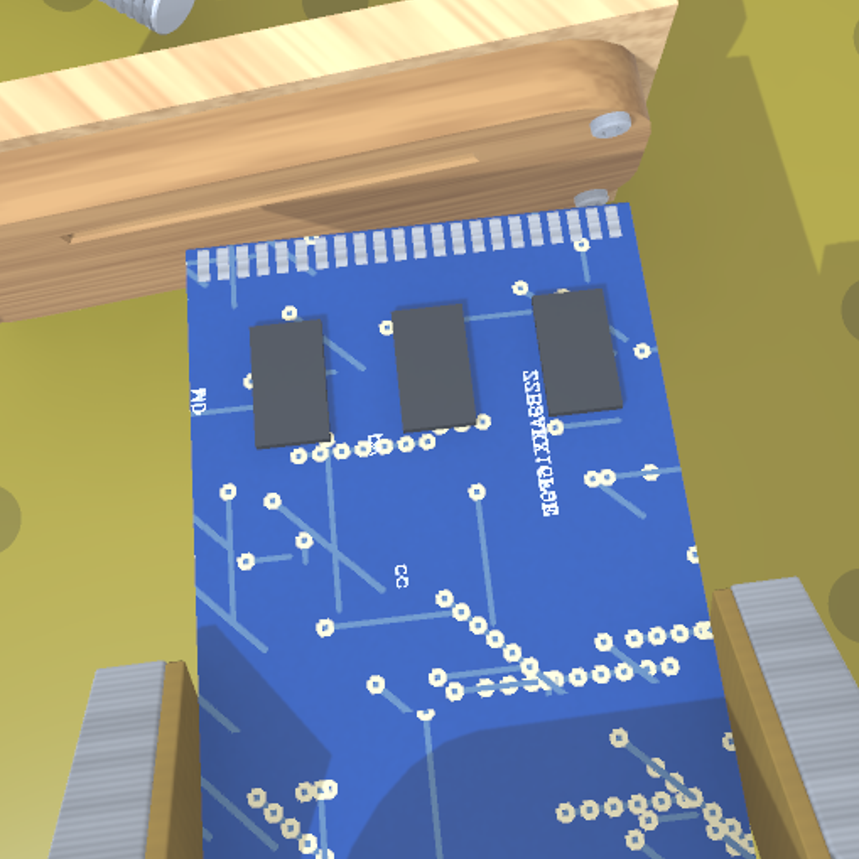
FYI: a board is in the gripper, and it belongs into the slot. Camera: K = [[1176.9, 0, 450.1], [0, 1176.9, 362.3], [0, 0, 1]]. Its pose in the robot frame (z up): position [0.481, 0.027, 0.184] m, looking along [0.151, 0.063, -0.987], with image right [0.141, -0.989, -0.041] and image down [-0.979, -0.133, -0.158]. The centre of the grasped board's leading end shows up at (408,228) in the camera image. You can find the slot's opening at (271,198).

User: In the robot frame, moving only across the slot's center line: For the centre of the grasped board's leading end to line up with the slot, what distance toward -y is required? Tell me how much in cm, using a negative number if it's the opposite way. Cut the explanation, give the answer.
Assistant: -1.39
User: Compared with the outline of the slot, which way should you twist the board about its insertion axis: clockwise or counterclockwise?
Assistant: Twist it counterclockwise.
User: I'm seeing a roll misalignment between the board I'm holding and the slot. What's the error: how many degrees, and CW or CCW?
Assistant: 3° CW
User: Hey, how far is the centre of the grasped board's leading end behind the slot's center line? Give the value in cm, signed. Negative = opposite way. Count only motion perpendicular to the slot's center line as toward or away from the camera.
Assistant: -1.03
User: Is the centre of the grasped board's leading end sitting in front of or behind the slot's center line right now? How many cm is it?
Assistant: 1.03 cm in front
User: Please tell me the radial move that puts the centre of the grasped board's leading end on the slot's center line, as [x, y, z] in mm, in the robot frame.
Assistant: [-4.8, 13.9, -9.1]
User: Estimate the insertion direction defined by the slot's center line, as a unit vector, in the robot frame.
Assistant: [0.94, 0.33, 0.00]
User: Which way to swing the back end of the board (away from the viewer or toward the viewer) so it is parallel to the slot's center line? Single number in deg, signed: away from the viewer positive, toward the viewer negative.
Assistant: 13
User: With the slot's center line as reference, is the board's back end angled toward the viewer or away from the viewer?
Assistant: Toward
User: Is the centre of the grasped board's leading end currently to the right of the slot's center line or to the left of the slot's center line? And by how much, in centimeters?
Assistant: 1.39 cm right
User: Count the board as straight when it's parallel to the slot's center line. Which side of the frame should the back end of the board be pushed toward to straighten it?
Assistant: Right
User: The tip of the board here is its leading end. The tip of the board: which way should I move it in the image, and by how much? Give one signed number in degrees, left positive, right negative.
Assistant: 5°
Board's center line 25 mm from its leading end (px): (434,458)
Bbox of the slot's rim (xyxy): [64, 153, 475, 242]
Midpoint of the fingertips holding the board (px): (456,670)
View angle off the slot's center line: 71 degrees
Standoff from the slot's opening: 0.92 cm
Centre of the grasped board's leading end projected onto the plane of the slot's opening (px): (392,145)
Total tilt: 14 degrees
